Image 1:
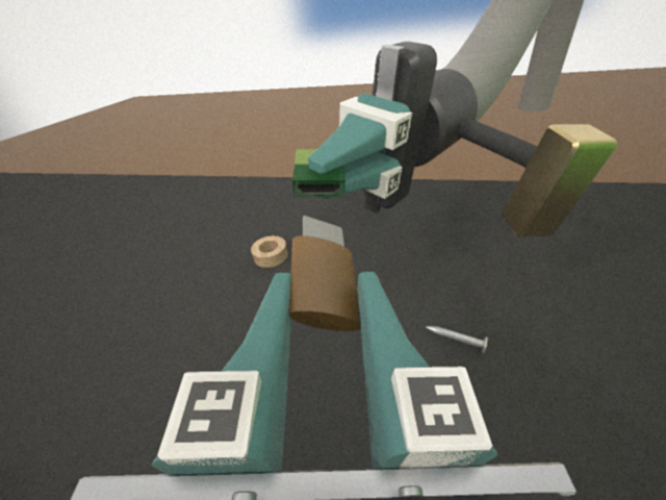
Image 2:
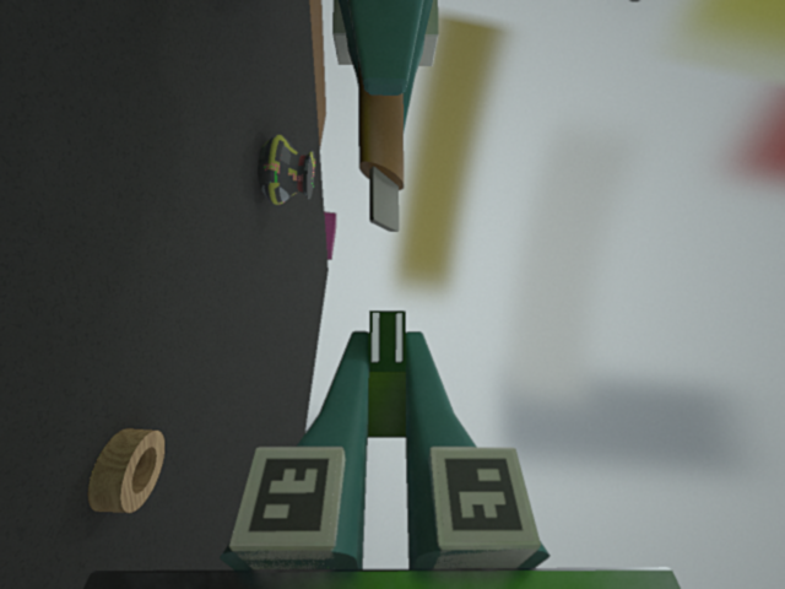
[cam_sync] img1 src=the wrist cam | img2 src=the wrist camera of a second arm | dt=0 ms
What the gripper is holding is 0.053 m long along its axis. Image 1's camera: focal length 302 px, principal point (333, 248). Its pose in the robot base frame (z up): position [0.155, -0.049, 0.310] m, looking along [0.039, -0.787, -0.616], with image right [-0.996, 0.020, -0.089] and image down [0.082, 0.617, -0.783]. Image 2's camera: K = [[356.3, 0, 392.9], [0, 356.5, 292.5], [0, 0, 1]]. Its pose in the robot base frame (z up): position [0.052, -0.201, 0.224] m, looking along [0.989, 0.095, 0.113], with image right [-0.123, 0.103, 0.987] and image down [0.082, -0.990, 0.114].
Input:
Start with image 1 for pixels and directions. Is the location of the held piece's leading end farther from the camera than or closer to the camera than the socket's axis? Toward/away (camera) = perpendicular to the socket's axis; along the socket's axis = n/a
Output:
Farther

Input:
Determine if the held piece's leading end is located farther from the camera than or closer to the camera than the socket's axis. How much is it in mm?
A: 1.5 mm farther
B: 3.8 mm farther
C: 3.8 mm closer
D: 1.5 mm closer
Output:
A

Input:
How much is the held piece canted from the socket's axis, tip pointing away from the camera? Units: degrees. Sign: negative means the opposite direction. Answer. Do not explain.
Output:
-1

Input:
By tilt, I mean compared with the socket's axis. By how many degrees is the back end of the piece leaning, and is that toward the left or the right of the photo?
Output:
2°, toward the right.

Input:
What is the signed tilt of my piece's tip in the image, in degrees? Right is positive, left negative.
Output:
-2°

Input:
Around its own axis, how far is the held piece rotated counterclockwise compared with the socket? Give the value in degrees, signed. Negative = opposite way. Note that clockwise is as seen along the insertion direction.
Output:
-25

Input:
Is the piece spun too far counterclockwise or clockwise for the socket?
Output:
Clockwise

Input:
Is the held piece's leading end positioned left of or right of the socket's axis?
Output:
Right
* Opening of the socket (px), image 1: (318, 188)
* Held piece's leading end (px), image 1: (321, 223)
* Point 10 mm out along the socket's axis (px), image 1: (318, 199)
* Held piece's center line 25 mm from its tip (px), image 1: (323, 262)
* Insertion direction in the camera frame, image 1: [-0.03, -0.69, 0.72]
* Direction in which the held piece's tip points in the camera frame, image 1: [-0.06, -0.70, 0.71]
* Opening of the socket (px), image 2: (387, 312)
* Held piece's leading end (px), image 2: (383, 226)
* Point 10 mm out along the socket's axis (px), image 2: (387, 281)
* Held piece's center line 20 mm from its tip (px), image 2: (383, 166)
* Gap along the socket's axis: 27.8 mm
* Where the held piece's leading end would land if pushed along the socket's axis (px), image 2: (382, 311)
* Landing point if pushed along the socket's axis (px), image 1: (321, 191)

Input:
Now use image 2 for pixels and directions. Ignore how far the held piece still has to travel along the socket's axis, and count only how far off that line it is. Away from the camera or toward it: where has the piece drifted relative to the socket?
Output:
Toward it

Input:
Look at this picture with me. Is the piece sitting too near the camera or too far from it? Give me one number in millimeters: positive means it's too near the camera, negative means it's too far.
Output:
+1.5 mm
